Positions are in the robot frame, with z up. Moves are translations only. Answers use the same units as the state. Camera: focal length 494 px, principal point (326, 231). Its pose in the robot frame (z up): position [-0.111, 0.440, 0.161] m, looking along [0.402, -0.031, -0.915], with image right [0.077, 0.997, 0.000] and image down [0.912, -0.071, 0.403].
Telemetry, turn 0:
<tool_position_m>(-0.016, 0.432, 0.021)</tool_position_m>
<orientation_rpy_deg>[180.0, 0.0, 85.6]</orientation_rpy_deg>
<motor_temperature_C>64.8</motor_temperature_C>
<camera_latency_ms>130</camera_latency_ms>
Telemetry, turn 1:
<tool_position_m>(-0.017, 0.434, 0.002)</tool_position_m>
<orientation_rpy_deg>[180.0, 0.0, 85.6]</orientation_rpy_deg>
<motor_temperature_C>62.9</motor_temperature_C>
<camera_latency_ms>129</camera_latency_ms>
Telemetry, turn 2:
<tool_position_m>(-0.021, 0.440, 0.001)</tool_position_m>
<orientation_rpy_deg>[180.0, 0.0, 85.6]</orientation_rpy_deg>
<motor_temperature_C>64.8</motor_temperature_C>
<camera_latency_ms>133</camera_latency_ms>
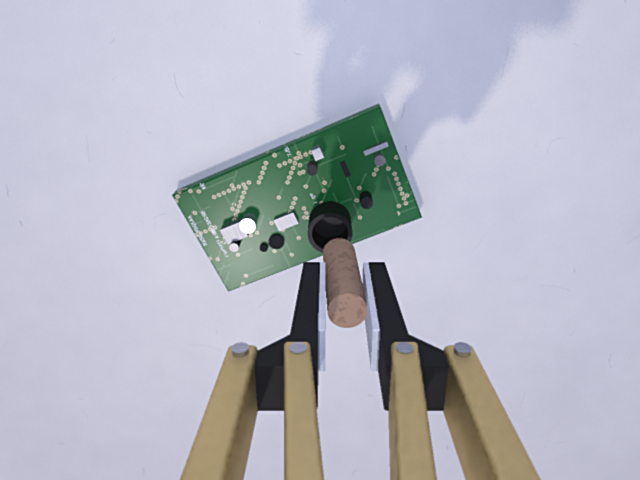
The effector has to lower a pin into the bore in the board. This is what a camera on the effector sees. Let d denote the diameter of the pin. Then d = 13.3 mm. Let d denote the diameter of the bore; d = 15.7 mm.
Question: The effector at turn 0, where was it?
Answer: (-0.016, 0.432, 0.021)
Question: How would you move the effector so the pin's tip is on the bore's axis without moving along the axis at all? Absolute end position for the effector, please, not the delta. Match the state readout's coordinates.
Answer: (-0.023, 0.437, 0.001)
